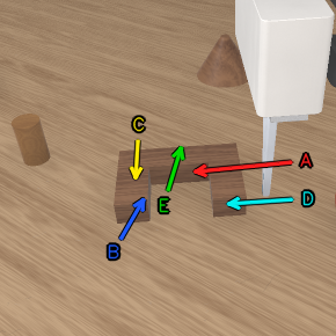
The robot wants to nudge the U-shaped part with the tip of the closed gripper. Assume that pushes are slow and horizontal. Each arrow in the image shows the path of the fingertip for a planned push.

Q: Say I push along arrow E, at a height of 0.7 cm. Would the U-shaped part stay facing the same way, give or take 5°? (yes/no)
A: no
